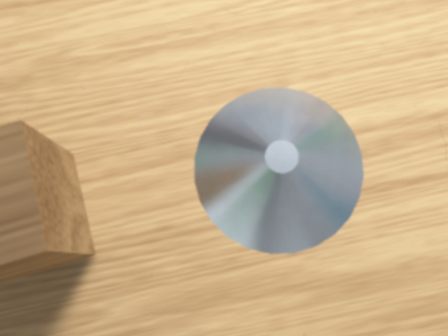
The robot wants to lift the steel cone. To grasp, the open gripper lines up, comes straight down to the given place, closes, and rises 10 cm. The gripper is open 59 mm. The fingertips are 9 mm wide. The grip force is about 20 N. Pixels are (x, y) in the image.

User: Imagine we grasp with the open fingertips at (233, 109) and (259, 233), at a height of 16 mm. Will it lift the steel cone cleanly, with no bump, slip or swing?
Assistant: No
